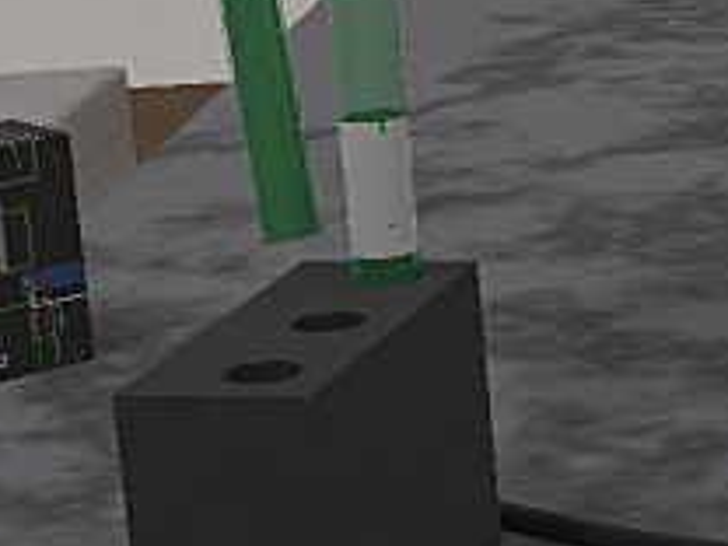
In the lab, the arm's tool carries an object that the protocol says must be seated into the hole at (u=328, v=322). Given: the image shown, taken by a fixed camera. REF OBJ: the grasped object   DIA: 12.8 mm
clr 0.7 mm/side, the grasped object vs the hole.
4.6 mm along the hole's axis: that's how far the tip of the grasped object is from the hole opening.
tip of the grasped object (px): (292, 240)
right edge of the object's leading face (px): (320, 235)
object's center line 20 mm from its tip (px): (274, 142)
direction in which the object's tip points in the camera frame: [0.18, 0.98, -0.05]
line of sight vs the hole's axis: 75.3°
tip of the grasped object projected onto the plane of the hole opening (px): (294, 262)
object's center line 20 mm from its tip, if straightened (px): (282, 143)

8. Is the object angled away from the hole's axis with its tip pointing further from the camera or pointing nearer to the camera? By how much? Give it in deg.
nearer, 13.7°

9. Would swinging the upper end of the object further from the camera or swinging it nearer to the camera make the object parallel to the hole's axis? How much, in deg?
nearer, 13.7°

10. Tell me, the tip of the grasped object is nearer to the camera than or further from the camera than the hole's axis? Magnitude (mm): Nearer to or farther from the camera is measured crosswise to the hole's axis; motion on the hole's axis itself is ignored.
Hard to tell from this view: somewhere between 44 mm further and 55 mm further. I'd look again from closer, or from another side.

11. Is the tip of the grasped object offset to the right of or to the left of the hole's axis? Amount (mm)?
left, 5 mm

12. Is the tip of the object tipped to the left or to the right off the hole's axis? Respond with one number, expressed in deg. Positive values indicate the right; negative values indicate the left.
+4.4
